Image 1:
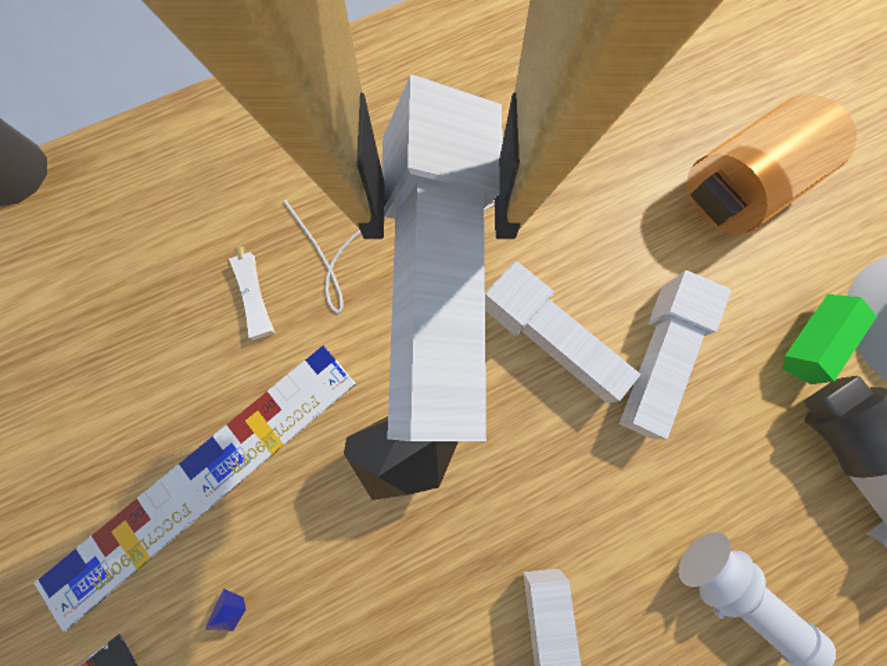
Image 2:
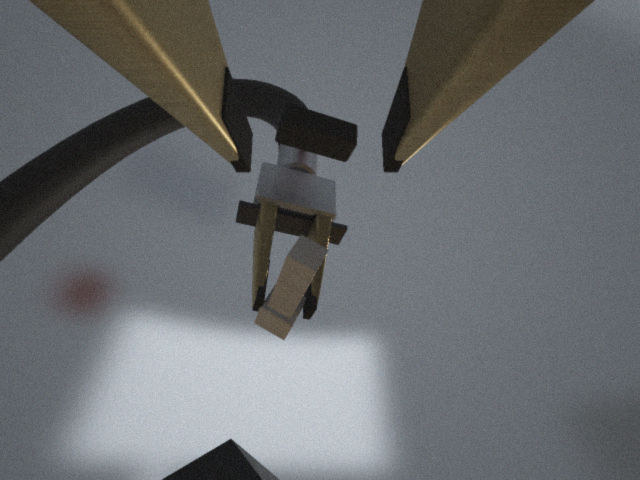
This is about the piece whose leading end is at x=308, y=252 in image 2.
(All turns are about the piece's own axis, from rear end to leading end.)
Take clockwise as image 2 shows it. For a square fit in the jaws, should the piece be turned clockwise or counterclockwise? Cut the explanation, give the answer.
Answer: counterclockwise
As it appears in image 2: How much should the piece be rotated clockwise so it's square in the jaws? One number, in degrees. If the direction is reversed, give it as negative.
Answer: -23
